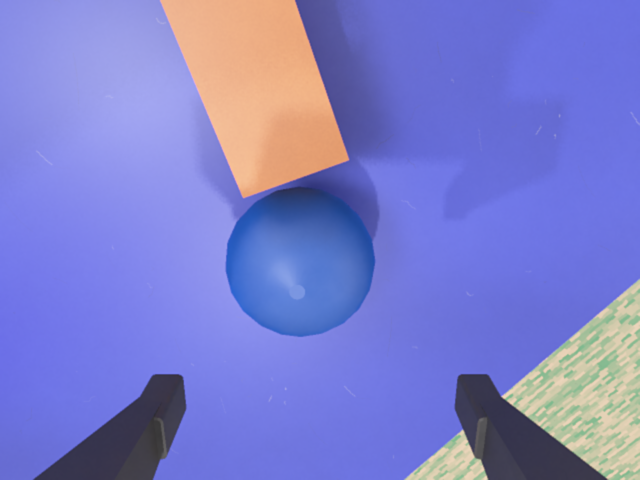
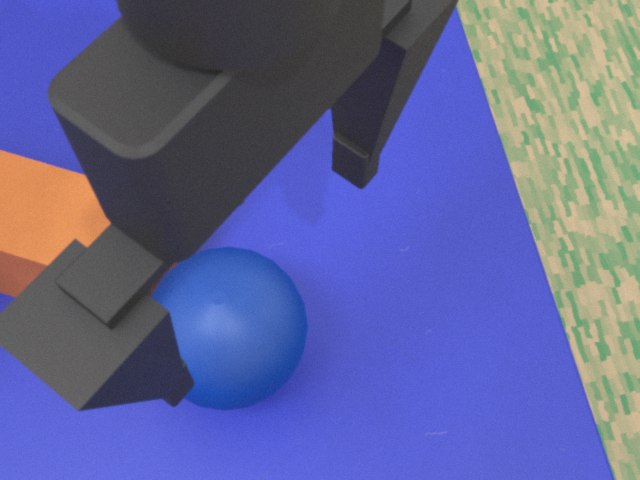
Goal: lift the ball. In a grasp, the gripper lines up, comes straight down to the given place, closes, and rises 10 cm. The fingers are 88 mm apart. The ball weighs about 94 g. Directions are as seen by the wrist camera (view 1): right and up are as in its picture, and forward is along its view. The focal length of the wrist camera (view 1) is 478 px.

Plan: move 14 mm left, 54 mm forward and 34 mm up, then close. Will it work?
Yes.

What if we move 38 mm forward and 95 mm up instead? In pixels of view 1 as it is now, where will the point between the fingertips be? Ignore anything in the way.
(320, 128)

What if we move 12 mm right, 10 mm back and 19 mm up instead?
(360, 339)

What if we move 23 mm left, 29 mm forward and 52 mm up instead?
(260, 233)

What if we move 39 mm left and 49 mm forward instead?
(230, 355)

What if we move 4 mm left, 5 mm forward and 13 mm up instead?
(308, 347)

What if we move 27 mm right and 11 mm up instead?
(402, 359)

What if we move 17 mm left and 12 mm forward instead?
(271, 381)
